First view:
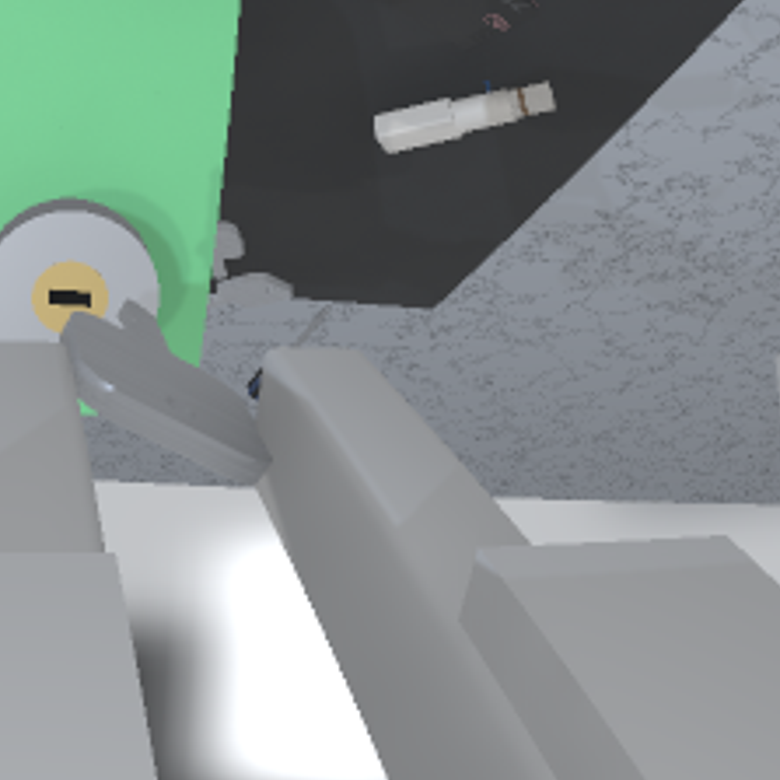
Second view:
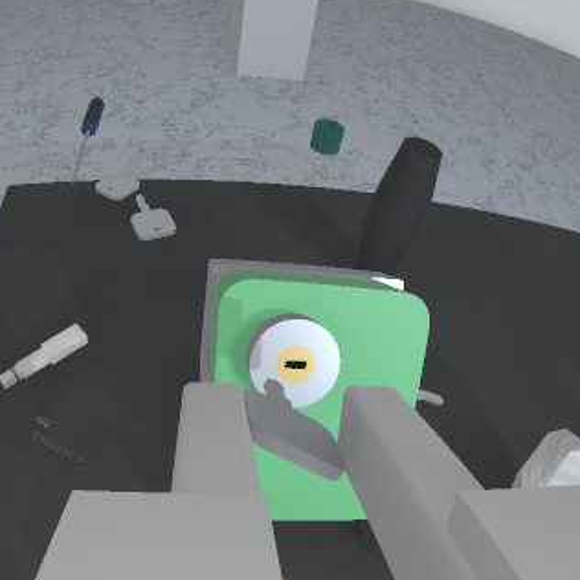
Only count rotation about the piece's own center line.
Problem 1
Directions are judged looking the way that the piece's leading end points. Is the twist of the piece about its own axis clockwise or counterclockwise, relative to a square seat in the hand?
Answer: Clockwise
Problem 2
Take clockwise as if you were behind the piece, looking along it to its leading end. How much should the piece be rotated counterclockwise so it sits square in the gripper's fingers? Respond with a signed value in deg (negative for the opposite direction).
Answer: 26
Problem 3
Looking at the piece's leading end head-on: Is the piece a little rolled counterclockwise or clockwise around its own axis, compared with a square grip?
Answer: Counterclockwise
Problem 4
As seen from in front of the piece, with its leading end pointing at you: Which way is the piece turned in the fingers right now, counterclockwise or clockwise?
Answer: Counterclockwise
